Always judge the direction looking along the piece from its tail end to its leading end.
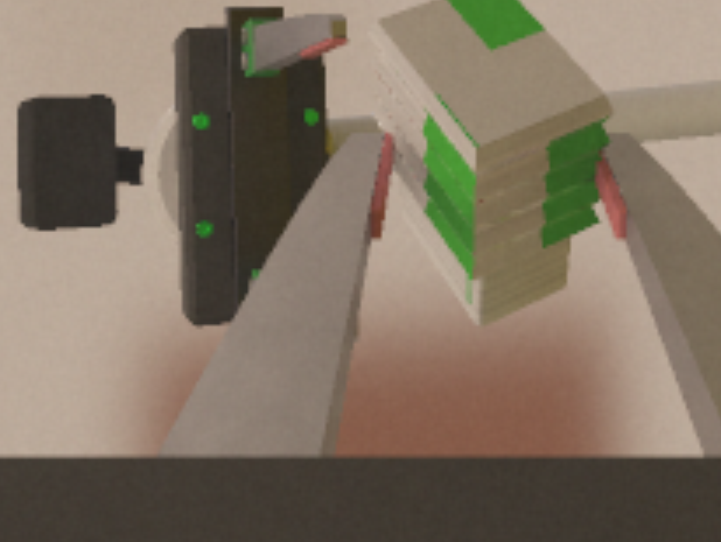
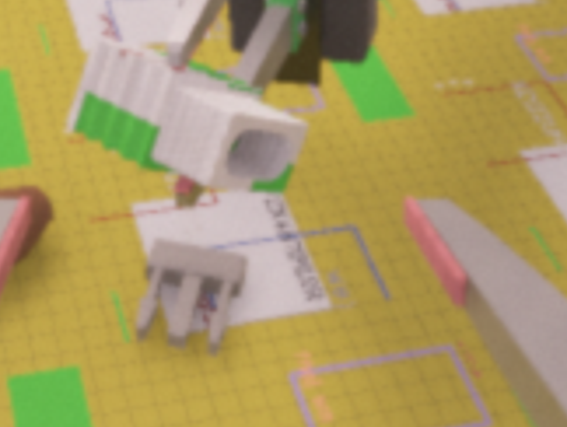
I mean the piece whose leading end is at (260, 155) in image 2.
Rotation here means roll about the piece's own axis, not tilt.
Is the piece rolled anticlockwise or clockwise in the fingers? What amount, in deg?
29 degrees anticlockwise
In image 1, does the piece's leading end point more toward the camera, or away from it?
Away
